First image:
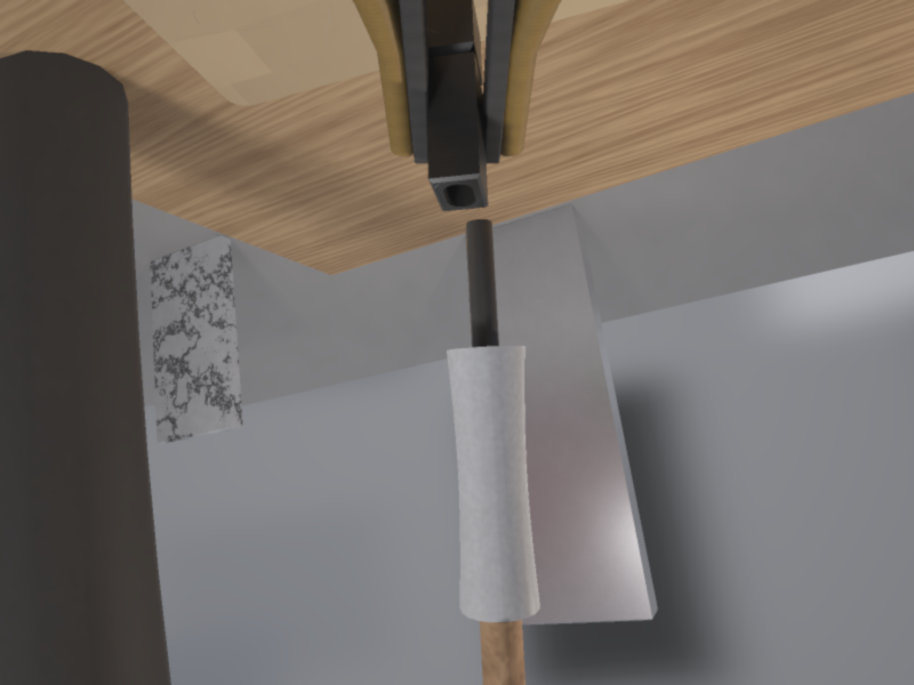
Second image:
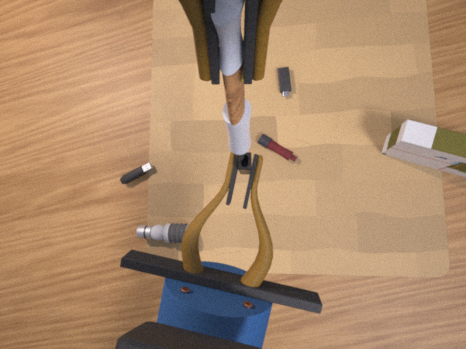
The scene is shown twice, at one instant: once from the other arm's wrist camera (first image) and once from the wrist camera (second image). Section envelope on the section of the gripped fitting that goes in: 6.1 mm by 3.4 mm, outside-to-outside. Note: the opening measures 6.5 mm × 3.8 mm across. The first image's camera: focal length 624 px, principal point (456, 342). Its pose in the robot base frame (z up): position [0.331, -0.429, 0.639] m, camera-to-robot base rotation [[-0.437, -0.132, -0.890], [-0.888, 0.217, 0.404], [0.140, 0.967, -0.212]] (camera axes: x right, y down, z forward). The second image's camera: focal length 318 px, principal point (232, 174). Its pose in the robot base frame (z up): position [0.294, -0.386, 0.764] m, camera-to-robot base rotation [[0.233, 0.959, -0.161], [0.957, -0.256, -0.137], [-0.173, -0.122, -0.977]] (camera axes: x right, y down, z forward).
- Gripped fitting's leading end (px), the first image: (478, 224)
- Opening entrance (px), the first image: (459, 195)
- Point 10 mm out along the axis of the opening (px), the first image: (462, 270)
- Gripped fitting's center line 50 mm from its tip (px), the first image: (500, 616)
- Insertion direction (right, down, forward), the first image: [-0.03, -0.97, 0.22]
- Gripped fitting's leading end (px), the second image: (240, 154)
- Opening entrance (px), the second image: (244, 160)
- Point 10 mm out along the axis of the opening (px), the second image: (243, 158)
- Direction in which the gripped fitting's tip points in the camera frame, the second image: [0.05, 0.27, 0.96]
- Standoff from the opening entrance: 3.0 mm
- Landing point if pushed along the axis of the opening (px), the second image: (241, 155)
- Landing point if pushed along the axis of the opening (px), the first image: (477, 203)
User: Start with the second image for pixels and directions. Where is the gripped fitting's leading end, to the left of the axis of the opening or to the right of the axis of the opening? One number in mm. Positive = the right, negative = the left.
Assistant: -1.8
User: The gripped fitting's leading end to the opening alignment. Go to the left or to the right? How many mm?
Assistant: Right, 1.8 mm
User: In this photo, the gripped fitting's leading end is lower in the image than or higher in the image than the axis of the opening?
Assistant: Higher
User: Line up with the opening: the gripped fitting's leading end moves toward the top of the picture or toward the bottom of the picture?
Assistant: Down
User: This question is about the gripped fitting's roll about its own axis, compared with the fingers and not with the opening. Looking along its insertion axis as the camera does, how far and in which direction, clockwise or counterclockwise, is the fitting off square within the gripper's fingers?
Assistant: It's 14° clockwise off square in the fingers.
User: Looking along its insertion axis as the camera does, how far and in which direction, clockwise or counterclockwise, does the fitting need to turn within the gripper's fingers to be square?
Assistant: It needs to turn 14° counterclockwise in the fingers.
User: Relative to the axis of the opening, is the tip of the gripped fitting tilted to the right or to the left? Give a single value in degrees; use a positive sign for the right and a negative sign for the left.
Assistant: -1
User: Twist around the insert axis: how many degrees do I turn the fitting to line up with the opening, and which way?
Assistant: 10°, counterclockwise
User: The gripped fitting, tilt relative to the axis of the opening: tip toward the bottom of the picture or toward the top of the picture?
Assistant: Down
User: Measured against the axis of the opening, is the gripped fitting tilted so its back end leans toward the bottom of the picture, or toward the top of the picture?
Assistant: Up
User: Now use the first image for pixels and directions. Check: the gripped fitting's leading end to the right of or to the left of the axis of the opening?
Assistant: Right
